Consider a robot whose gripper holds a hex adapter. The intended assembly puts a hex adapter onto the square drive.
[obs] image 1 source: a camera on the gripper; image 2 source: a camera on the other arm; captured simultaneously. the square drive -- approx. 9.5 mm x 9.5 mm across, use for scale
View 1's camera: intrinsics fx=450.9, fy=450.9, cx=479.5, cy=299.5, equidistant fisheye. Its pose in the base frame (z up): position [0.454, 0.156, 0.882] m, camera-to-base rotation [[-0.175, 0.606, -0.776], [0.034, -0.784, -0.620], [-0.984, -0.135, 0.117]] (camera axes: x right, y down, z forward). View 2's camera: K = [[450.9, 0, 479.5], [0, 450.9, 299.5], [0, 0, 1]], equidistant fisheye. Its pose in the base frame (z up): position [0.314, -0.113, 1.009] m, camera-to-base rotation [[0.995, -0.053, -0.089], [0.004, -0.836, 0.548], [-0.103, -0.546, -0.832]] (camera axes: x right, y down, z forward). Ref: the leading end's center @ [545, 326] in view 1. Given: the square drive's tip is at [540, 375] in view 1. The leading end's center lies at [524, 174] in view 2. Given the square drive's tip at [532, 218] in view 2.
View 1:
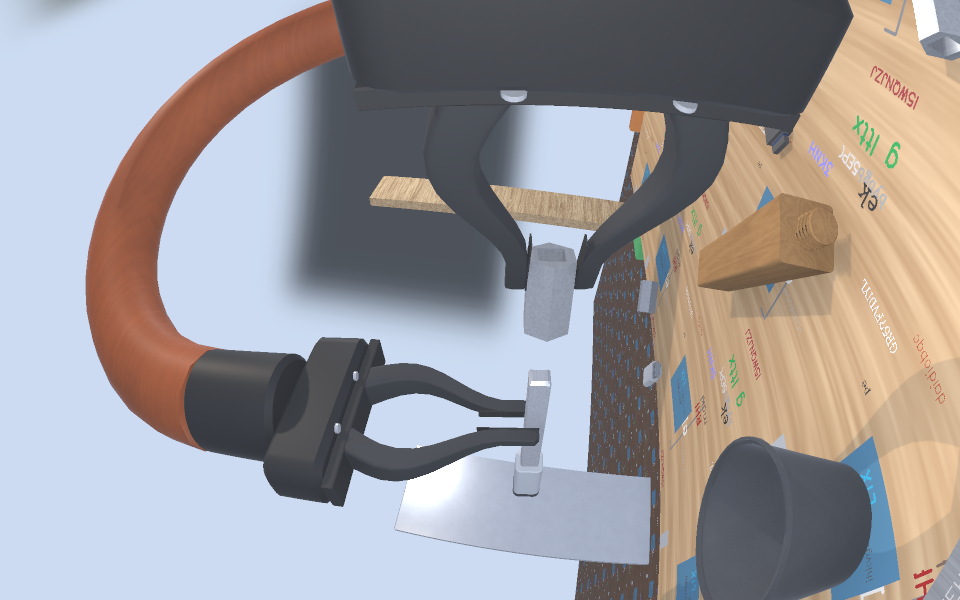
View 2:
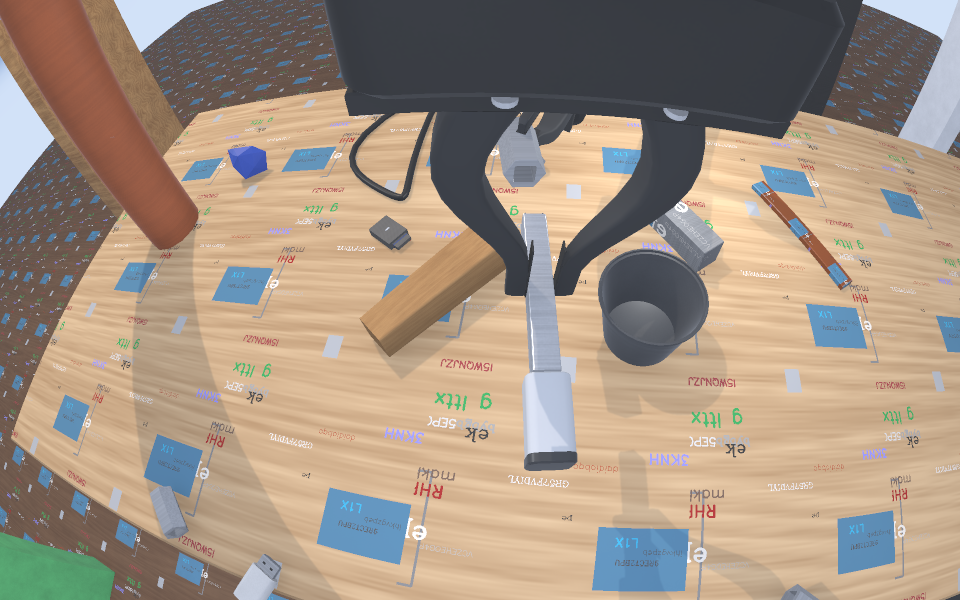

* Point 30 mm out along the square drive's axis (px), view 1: [546, 322]

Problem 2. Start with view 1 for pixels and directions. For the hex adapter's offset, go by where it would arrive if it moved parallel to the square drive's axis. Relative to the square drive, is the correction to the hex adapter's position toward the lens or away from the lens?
Toward the lens

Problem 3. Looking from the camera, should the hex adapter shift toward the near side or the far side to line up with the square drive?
Near side
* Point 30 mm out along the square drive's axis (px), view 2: [527, 168]
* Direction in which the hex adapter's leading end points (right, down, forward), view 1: [0.01, 0.83, 0.55]

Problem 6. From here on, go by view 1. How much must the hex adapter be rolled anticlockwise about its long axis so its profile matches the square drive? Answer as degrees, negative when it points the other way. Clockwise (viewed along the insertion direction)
-0.5

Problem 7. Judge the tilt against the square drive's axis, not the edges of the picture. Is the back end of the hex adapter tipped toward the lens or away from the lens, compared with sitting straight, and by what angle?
Away from the lens, 4.2°

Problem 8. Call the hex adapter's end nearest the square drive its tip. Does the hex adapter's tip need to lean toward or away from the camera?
It needs to lean away from the camera.
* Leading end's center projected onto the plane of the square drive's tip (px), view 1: [540, 372]
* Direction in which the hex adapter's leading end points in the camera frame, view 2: [0.07, 0.86, -0.51]
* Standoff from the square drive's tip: 26.4 mm

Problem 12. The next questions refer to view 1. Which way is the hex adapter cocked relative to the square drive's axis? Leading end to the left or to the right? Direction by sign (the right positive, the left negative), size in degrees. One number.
0.4
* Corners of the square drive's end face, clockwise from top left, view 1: [530, 368], [548, 369], [549, 382], [531, 382]
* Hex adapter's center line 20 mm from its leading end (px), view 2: [518, 145]
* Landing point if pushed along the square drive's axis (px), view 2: [528, 218]

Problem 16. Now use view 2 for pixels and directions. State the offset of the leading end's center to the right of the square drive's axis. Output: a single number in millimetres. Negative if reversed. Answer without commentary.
-1.7

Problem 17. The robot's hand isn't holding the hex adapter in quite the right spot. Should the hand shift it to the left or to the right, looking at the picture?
It should shift it to the right.

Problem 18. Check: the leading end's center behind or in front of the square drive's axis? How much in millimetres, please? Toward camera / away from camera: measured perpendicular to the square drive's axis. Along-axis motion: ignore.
In front, 0.3 mm
